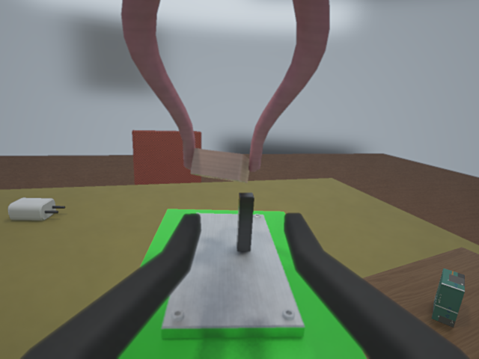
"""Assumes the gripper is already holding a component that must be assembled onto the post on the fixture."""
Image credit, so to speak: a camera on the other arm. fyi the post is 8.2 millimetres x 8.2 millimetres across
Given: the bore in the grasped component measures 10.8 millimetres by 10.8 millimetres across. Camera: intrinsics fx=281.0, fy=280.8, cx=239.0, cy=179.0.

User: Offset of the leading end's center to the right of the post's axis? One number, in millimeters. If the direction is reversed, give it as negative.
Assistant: -15.3

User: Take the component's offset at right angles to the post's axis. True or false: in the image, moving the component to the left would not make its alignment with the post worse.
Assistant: False

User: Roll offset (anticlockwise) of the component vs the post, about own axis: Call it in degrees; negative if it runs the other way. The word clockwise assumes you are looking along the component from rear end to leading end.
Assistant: -17

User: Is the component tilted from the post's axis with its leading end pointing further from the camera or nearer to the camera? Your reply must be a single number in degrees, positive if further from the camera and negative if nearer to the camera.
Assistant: -17

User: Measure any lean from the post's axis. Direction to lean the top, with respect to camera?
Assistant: Toward the camera.

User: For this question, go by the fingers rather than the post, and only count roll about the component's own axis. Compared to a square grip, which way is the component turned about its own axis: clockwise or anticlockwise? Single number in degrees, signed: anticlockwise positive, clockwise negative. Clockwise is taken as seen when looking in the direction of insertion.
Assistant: -16

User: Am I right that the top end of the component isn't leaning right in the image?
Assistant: No

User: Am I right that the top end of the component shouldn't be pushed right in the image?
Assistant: Yes

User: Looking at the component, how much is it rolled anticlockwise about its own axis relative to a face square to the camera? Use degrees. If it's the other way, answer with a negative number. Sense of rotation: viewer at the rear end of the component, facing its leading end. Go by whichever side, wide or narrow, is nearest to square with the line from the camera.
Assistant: -15

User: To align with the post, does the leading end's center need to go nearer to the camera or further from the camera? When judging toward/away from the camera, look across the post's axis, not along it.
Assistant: nearer

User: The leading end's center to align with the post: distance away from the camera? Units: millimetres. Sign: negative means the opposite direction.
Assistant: -5.1
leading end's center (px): (220,178)
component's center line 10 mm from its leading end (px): (223,161)
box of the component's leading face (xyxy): [189, 173, 247, 183]
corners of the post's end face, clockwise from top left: (239,192), (252,192), (253,196), (240,196)
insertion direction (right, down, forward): [-0.05, 0.96, 0.27]
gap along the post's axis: 7.2 mm
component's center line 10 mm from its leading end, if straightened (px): (221,161)
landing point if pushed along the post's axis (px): (220,190)
